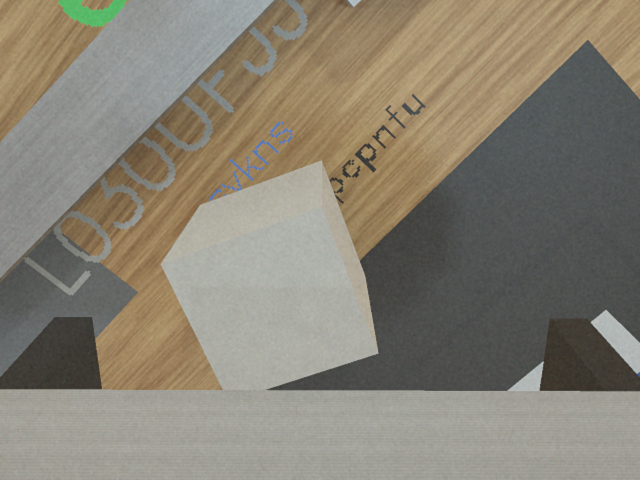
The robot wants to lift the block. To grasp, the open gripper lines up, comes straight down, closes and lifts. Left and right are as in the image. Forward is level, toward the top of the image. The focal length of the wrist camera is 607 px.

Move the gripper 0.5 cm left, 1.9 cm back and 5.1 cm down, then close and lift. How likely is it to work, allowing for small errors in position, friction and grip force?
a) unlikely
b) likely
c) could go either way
c

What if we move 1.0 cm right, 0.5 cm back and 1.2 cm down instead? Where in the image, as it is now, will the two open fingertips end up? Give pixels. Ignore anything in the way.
(161, 345) and (564, 347)

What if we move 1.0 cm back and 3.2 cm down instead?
(144, 324) and (497, 325)
